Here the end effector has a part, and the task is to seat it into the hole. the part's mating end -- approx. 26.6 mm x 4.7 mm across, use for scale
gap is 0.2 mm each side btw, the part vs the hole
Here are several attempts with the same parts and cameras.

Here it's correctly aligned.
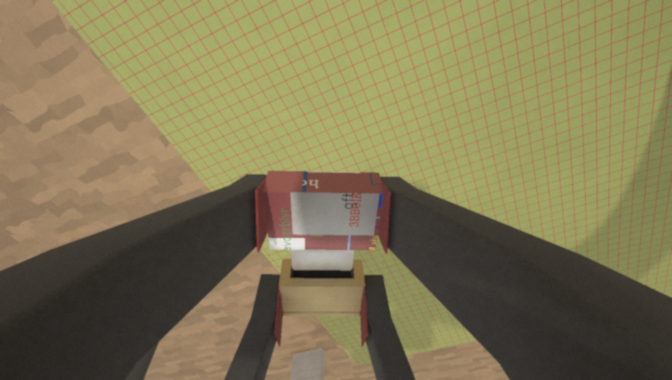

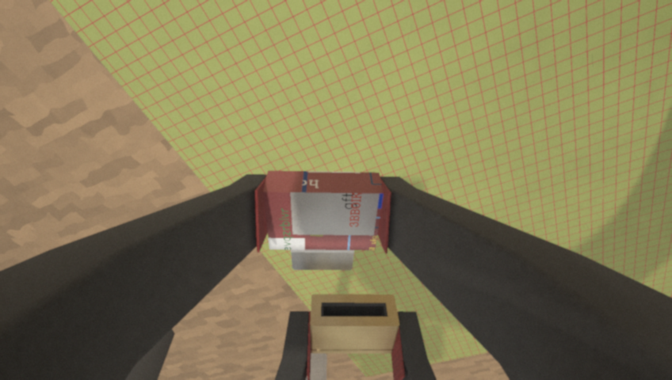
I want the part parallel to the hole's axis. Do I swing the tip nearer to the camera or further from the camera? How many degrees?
0°
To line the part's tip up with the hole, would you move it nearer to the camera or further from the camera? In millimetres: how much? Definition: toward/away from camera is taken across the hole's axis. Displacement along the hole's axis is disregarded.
nearer, 13.3 mm
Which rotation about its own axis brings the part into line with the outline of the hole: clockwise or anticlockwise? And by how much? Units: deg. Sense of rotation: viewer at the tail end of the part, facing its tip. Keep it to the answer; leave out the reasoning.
0°
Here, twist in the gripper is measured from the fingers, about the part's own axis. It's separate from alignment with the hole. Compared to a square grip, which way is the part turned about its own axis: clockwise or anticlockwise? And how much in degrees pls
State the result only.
0°
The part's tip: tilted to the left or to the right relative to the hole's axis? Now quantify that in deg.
0°
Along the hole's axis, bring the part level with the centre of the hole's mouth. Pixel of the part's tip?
[322, 282]

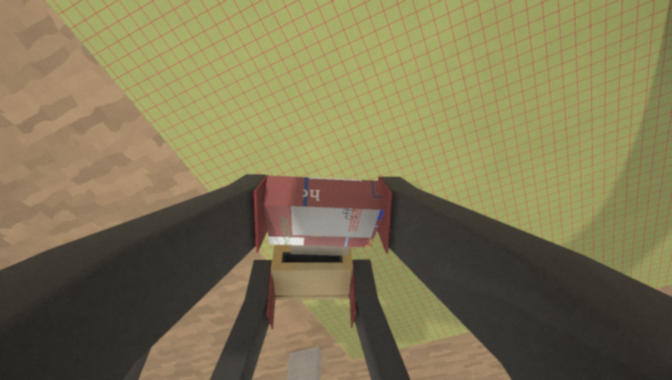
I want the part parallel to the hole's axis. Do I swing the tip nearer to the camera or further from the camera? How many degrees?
nearer, 16°
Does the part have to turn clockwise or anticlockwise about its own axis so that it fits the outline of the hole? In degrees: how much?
anticlockwise, 1°
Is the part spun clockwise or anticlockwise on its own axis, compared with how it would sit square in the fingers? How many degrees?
0°
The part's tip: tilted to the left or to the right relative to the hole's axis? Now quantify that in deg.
left, 2°
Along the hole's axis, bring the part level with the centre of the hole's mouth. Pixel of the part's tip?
[319, 257]

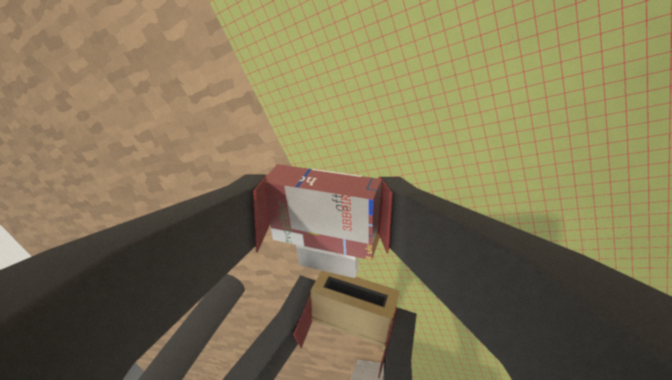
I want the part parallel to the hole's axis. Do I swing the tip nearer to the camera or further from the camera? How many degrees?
further, 2°
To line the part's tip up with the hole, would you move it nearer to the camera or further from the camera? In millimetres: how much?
nearer, 3.5 mm
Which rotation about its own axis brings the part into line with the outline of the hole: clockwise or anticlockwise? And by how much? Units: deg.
clockwise, 2°
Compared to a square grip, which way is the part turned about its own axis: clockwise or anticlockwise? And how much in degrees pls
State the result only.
clockwise, 20°
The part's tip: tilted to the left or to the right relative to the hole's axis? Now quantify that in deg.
right, 5°
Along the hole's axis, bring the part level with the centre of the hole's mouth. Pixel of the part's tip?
[328, 282]

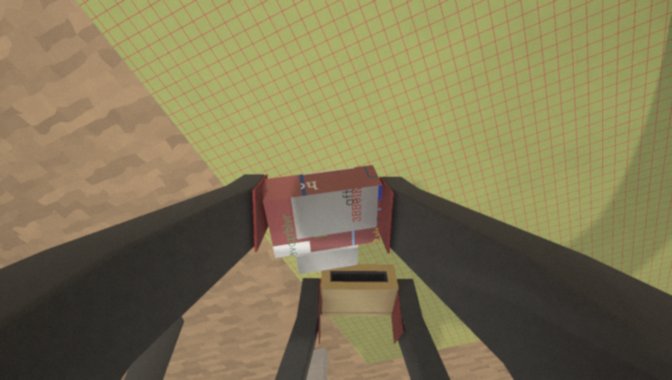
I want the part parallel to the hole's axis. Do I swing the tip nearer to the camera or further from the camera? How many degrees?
nearer, 1°
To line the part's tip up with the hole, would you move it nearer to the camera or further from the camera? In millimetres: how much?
further, 10.3 mm
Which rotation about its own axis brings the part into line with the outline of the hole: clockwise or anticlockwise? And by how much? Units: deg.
clockwise, 9°
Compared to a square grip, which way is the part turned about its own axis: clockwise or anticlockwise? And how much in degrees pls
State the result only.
anticlockwise, 9°
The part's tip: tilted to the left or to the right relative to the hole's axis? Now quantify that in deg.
right, 4°
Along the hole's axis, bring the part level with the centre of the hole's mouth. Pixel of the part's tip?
[327, 290]

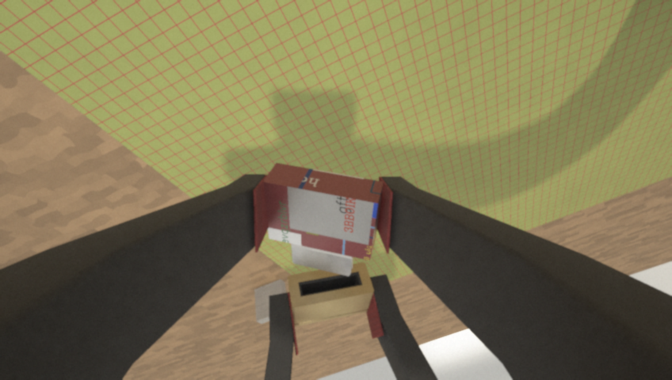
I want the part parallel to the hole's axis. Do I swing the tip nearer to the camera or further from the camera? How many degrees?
further, 11°
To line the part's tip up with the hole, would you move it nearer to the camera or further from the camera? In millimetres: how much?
nearer, 3.6 mm
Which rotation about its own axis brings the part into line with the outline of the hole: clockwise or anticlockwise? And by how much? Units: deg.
anticlockwise, 28°
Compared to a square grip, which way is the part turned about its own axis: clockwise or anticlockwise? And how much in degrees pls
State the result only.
clockwise, 16°
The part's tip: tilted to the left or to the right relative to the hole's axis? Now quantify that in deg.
right, 2°
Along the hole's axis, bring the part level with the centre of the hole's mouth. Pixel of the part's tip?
[321, 275]

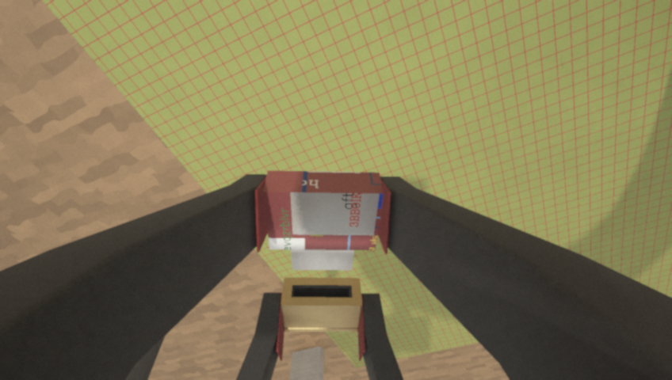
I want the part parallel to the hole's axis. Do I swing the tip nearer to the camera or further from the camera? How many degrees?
0°
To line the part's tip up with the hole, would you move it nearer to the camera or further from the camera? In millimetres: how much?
further, 0.1 mm
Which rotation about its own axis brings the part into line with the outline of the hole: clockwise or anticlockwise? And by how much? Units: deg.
0°
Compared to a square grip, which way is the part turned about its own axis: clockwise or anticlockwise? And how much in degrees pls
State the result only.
0°
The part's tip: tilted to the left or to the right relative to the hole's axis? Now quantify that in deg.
0°
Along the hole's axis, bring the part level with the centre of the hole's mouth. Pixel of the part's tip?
[321, 291]

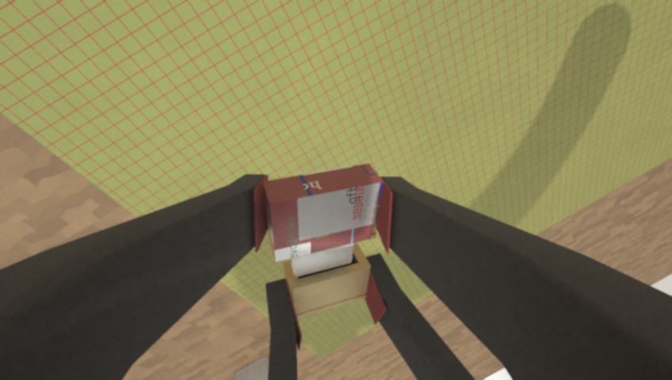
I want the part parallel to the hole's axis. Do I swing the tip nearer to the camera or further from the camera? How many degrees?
0°
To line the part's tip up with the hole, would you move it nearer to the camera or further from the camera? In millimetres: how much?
further, 2.7 mm
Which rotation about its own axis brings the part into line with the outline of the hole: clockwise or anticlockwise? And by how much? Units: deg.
anticlockwise, 1°
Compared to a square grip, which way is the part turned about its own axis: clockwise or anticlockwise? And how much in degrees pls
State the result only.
anticlockwise, 19°
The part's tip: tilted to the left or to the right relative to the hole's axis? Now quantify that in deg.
0°
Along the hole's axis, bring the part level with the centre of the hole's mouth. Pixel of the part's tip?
[322, 269]
